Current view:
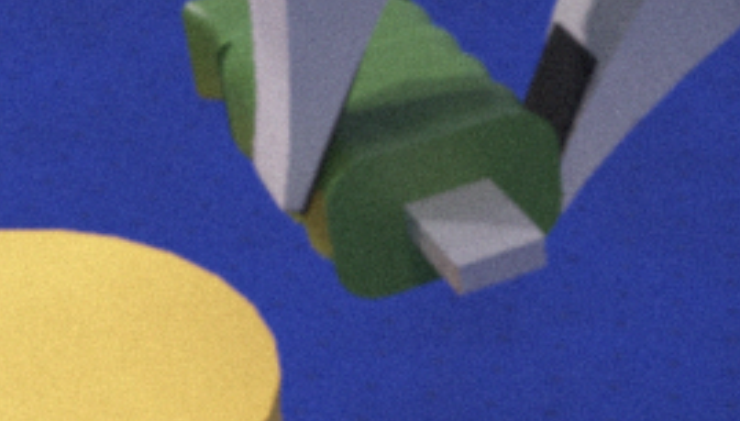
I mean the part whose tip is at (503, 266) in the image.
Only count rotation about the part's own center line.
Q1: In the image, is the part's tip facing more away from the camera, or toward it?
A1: Toward
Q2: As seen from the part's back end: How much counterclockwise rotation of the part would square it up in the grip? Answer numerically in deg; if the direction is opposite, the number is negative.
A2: +26
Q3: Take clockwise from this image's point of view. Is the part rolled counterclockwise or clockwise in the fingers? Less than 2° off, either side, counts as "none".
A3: Counterclockwise
